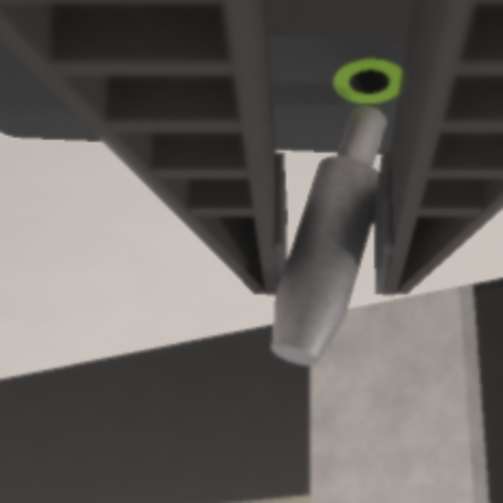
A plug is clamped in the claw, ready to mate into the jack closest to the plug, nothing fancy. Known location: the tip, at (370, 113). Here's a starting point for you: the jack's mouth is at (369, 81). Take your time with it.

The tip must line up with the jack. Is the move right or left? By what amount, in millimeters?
right, 0.1 mm
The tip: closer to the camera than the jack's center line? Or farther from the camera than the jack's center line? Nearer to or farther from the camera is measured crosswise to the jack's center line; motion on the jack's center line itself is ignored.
farther
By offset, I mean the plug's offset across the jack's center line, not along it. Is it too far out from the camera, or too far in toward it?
Too far out from the camera, 3.4 mm.
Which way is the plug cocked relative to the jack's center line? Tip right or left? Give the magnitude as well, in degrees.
right, 16.0°
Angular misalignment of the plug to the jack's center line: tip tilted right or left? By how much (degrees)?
right, 16.0°
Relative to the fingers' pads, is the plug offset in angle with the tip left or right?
right
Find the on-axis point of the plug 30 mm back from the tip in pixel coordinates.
(314, 292)
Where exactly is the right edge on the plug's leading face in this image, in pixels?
(382, 115)
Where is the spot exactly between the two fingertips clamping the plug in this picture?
(330, 252)
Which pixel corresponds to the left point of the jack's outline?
(348, 82)
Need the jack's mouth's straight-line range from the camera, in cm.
14.1 cm
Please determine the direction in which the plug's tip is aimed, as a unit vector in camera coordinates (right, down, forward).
[0.28, -0.89, 0.35]
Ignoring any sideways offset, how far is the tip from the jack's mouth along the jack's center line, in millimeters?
3.1 mm
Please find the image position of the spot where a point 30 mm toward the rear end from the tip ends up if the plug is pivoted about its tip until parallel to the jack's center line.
(375, 297)
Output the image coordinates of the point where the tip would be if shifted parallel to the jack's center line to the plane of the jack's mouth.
(369, 95)
